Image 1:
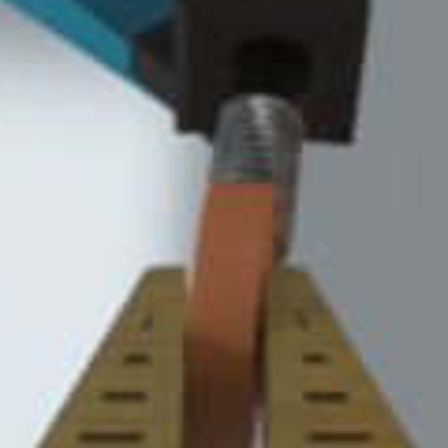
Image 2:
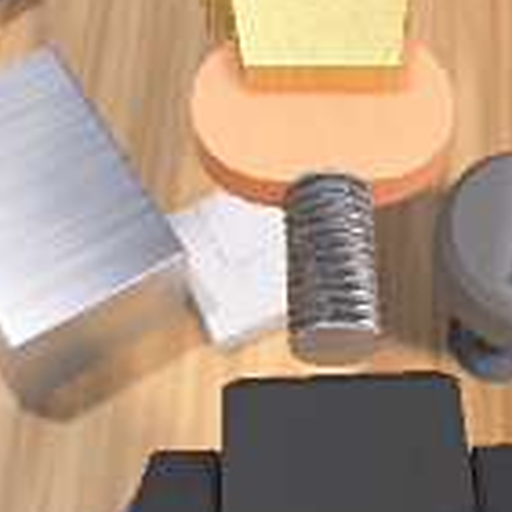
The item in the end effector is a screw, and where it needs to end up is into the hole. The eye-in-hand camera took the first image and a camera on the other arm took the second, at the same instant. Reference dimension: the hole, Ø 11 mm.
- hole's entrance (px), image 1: (271, 74)
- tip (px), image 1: (261, 125)
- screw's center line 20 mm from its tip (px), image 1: (242, 255)
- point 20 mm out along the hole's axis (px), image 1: (261, 195)
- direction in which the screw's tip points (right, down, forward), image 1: [0.12, -0.70, 0.70]
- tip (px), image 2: (335, 348)
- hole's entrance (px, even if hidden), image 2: (324, 421)
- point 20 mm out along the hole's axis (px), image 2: (315, 244)
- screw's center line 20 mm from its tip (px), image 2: (325, 179)
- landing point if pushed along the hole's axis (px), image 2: (339, 417)
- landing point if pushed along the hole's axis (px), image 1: (265, 83)
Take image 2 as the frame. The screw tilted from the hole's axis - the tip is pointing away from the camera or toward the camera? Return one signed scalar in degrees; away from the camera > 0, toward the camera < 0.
2
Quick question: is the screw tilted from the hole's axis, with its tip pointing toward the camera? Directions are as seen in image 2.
no
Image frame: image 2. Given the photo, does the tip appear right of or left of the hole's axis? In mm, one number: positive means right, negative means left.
1.5
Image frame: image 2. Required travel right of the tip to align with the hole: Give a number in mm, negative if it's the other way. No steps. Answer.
-1.5
